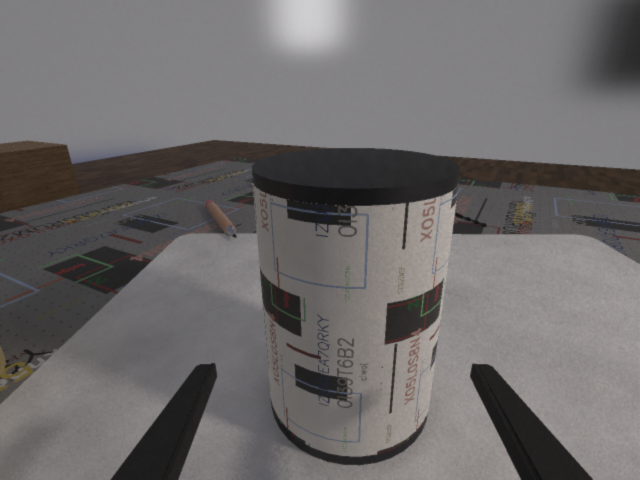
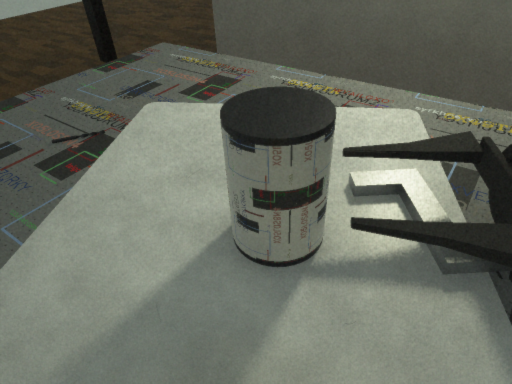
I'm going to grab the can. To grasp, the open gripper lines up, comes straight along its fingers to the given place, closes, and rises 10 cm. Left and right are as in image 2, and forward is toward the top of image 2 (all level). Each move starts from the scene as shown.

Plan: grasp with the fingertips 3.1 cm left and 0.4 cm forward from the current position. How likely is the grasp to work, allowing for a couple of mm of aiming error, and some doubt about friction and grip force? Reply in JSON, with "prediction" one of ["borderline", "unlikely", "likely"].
{"prediction": "unlikely"}

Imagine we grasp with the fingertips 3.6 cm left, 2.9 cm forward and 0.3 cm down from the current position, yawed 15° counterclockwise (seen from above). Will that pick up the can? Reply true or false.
false

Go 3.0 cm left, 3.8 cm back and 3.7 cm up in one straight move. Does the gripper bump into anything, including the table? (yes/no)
yes
